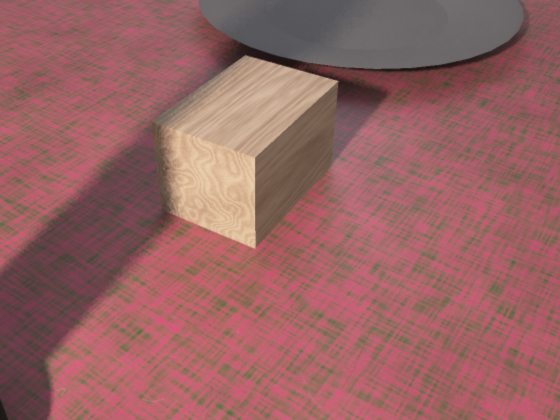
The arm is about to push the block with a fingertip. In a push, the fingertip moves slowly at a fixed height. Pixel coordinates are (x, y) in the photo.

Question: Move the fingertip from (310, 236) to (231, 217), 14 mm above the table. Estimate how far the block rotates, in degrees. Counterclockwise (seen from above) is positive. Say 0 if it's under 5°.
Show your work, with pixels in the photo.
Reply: In the photo, it goes mostly left.
The center of mass is at (250, 145). Projected to the push's height, it's at (250, 165).
The push's line passes below the center of mass.
Pushing left, below the center of mass, turns it clockwise.
Answer: -32
